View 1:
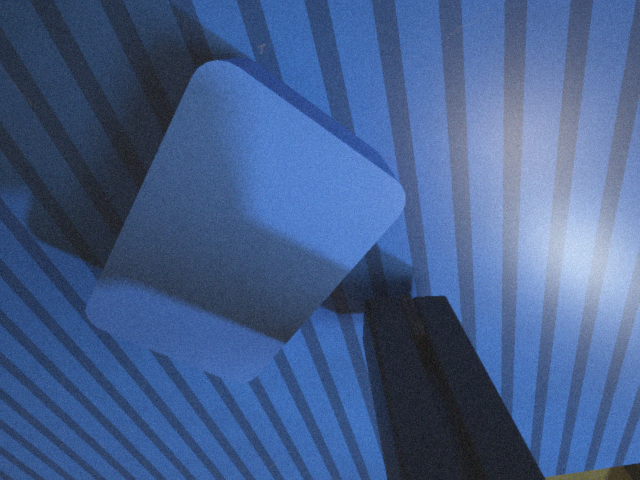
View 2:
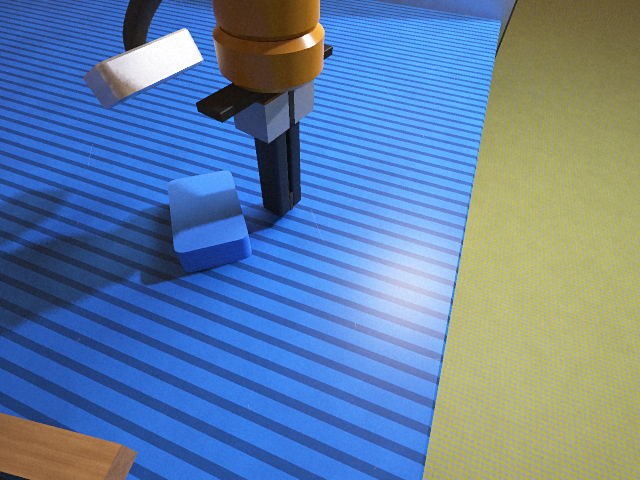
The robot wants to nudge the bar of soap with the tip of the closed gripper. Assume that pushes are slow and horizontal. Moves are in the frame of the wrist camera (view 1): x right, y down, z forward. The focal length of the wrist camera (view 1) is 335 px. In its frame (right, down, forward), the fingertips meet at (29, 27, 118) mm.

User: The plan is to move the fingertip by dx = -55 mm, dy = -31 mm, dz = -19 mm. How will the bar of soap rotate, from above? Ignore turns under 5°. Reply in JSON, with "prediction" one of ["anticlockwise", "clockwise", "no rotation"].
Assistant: {"prediction": "no rotation"}

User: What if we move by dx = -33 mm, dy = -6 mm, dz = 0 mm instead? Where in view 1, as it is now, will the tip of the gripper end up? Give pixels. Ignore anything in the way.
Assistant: (309, 300)
